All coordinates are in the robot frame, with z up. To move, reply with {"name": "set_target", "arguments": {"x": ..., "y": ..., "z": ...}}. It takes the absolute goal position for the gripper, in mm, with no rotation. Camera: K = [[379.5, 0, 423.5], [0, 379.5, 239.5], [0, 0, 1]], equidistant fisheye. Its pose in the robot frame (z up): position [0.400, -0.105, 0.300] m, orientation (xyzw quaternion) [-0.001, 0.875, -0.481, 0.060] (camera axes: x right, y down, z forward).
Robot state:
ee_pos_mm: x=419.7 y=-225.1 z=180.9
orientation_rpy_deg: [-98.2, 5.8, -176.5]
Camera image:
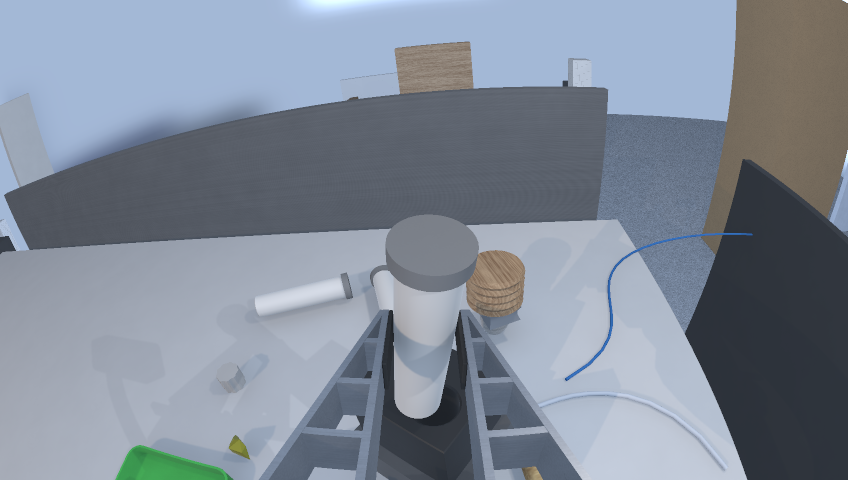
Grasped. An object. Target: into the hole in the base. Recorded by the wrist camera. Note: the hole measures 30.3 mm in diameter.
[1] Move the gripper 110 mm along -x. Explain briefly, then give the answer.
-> Now at x=419.7 y=-225.1 z=180.9
Move by x=-110.0 y=0.0 z=0.0
x: 419.7 - 110.0 = 309.7
y: -225.1 + 0.0 = -225.1
z: 180.9 + 0.0 = 180.9
Answer: {"name": "set_target", "arguments": {"x": 309.7, "y": -225.1, "z": 180.9}}
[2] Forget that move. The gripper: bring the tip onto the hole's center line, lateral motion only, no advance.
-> {"name": "set_target", "arguments": {"x": 410.1, "y": -225.2, "z": 180.9}}
